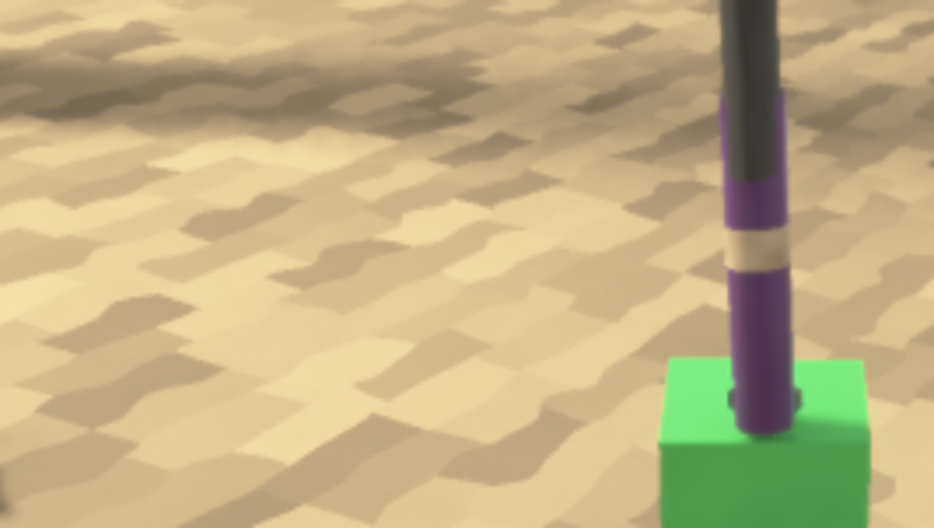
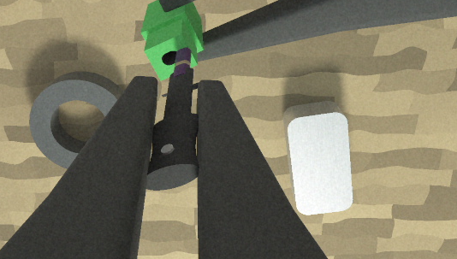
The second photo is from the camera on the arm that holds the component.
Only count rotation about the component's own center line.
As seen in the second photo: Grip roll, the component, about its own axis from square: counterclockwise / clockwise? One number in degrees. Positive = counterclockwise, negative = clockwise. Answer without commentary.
26

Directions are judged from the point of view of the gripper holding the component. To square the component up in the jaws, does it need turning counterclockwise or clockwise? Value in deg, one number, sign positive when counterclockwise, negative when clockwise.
-26

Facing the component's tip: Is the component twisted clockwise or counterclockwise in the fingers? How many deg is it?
Clockwise, 26 degrees
